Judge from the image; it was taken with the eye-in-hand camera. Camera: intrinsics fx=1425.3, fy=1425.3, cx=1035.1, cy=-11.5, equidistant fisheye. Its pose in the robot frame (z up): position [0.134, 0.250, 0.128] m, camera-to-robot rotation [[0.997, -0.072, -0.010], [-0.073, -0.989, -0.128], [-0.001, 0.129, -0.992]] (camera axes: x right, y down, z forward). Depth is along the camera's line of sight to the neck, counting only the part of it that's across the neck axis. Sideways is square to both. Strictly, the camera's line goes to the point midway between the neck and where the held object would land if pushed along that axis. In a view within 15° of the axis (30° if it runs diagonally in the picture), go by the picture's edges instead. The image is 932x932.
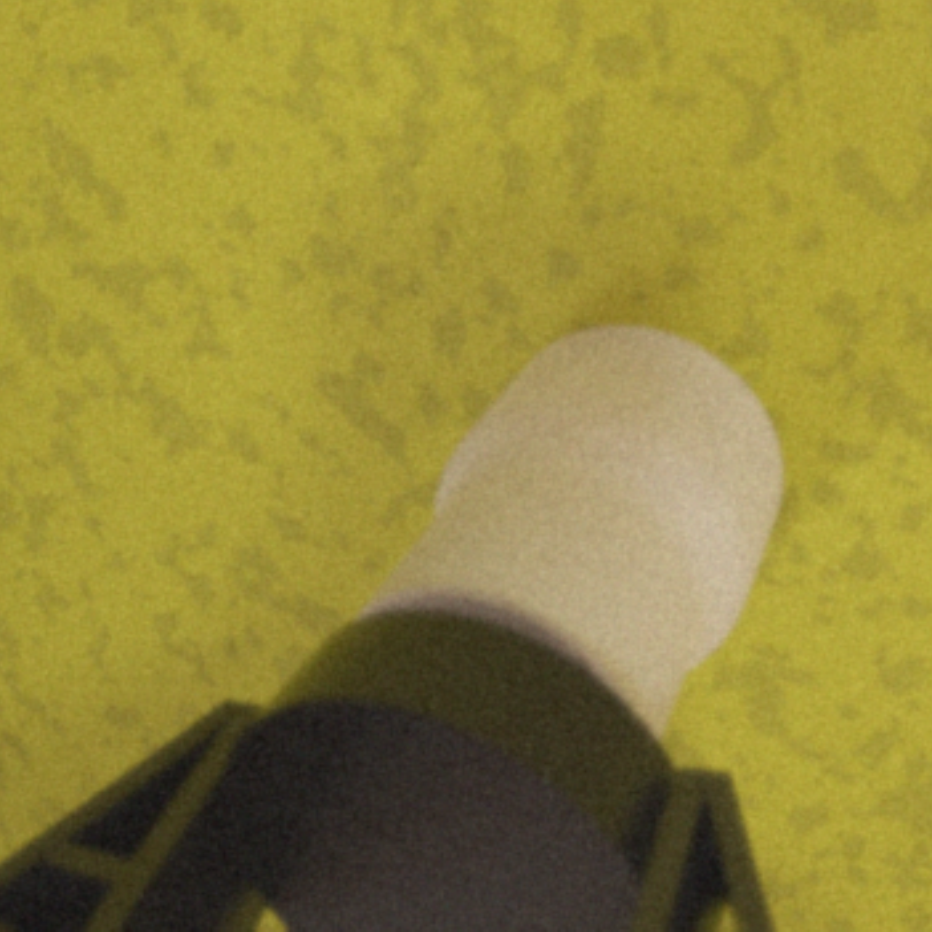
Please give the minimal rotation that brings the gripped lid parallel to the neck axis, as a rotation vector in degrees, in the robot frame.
[0, 2, 0]
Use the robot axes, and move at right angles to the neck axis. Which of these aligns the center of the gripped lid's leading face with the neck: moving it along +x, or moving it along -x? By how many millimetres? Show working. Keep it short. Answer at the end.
Move right ≈ -2.2 mm, along [0.82, -0.58, 0.00]
Move to the far side ≈ 1.6 mm, along [-0.58, -0.82, 0.00]
x: -2.2 × 0.82 + 1.6 × -0.58 = -2.7 mm
Answer: -x, 2.7 mm
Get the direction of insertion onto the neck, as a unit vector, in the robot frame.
[0.00, 0.00, -1.00]
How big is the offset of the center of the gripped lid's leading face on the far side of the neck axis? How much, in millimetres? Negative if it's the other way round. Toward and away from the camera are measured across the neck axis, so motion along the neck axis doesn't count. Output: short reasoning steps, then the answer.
Leading end at [486, 785], neck at [483, 729]
Gap along the axis ≈ 6.8 mm
Pushed straight on, it lands at [516, 730]
Its miss has a component of 15.2 px to the near side
Scale that way ≈ 9.45 px/mm
Offset = 15.2 / 9.45 = 1.6 mm
Answer: -1.6
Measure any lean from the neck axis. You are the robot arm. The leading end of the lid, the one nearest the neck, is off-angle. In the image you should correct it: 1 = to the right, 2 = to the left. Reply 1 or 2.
2
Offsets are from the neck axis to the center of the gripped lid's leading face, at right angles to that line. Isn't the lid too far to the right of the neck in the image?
Yes
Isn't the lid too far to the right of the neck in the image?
Yes
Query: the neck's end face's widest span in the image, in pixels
322 px
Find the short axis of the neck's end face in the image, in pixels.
219 px
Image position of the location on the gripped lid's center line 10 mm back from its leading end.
[433, 875]
